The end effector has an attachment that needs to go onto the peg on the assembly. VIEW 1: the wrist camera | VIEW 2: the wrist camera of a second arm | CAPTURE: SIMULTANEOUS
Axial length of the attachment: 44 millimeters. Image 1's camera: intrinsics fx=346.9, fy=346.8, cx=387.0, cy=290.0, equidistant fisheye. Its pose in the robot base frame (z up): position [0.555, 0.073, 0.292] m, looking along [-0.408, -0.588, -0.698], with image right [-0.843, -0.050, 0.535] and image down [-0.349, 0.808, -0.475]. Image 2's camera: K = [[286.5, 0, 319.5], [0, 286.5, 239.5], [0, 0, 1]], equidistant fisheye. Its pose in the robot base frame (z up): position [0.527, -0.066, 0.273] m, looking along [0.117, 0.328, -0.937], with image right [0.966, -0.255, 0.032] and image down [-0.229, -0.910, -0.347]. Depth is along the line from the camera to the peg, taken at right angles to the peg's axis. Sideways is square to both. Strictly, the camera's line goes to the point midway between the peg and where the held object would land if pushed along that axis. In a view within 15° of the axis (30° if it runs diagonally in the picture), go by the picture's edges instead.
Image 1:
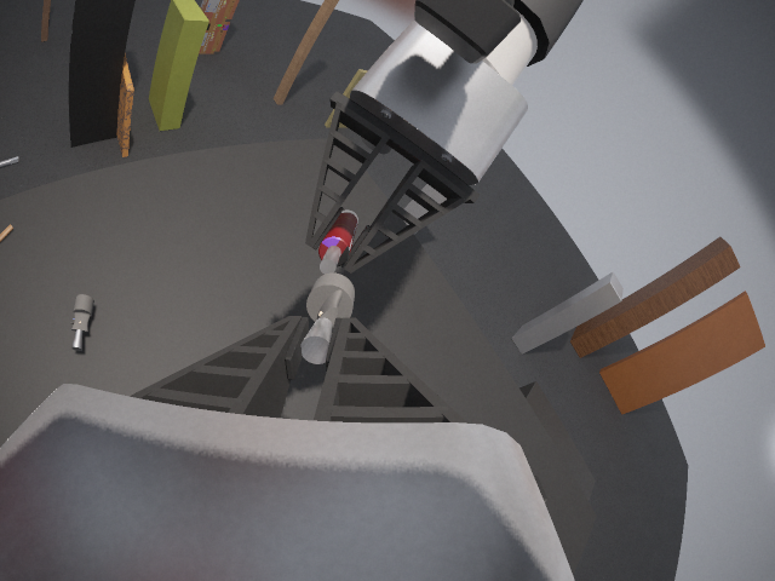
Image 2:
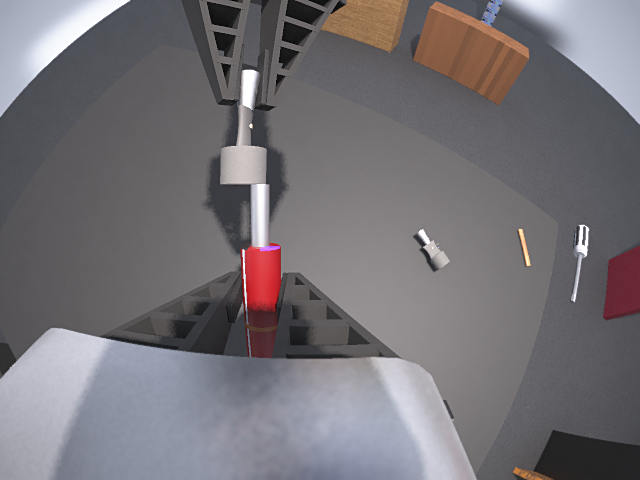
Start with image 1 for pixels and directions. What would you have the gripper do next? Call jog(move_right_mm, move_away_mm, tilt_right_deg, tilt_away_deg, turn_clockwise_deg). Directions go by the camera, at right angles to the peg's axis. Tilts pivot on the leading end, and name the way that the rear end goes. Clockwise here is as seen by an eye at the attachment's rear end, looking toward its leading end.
jog(-5.6, -9.5, 0, 0, 0)
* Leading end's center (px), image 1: [333, 292]
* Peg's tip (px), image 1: [327, 267]
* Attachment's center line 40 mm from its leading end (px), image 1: [318, 343]
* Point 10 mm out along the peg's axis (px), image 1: [324, 275]
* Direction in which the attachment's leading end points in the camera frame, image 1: [-0.02, -0.37, 0.93]
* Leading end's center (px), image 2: [243, 185]
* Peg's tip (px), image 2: [260, 184]
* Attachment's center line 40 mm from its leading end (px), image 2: [247, 83]
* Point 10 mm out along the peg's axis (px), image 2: [260, 155]
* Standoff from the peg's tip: 0.2 mm
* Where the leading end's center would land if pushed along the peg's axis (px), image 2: [243, 185]
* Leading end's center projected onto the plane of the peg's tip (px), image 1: [333, 292]

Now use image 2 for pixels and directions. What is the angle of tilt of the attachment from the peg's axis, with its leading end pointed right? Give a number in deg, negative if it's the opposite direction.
0
